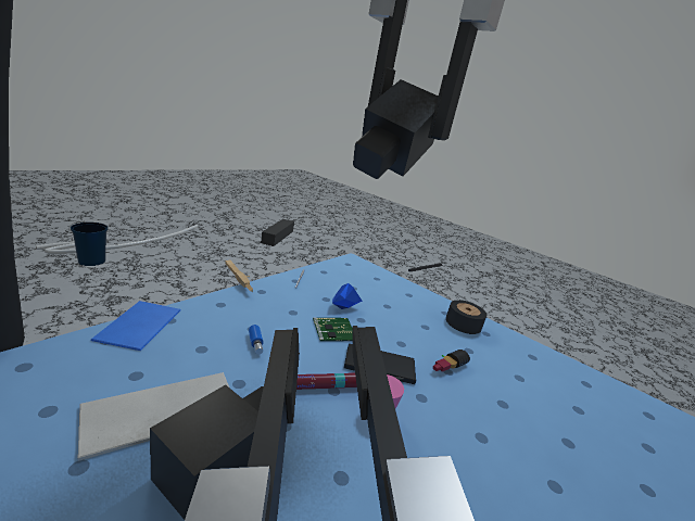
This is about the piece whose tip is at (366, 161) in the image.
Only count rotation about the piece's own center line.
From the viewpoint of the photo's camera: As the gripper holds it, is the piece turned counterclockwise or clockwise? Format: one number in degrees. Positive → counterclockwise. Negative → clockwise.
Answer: -14.6
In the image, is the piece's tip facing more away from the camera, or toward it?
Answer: toward
